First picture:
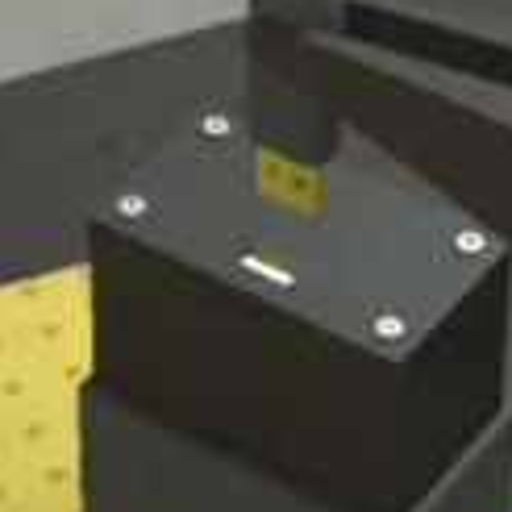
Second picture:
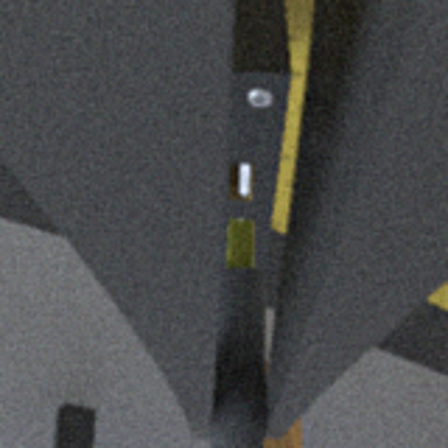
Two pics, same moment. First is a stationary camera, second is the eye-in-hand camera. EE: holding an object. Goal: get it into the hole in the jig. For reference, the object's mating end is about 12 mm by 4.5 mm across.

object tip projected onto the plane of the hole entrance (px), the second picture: [238, 169]
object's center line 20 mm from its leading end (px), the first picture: [294, 105]
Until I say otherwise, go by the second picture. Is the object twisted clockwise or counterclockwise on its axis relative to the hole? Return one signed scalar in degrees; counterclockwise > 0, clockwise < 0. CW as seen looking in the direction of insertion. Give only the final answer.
0
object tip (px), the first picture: [293, 196]
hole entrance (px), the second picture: [240, 182]
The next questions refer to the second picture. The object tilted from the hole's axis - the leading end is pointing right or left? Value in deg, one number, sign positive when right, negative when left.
1
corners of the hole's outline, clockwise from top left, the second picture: [230, 163], [254, 163], [251, 201], [228, 200]
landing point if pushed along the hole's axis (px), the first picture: [292, 271]
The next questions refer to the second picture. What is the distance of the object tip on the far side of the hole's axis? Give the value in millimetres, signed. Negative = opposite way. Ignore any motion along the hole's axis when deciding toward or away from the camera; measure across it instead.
-4.2
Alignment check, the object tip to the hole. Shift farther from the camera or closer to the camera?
farther
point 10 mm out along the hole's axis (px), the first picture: [270, 221]
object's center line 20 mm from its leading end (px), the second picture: [238, 325]
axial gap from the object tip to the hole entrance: 17.3 mm
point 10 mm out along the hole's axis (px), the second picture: [241, 219]
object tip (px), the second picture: [239, 236]
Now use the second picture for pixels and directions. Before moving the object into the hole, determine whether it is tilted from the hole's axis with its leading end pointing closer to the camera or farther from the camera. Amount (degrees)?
1° closer
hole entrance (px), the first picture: [270, 264]
